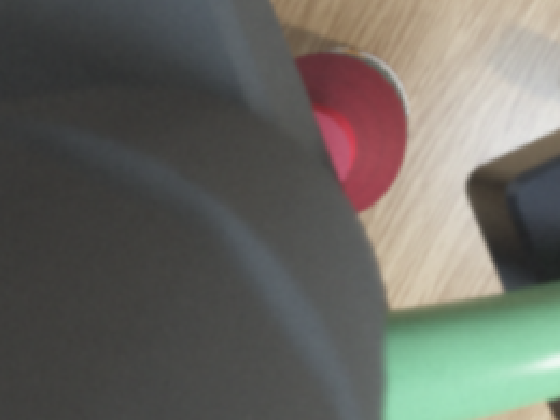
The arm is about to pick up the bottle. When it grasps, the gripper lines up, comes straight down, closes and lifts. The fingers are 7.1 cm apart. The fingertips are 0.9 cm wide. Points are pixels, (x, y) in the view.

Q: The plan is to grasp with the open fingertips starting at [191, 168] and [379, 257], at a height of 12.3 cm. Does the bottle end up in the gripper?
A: No.
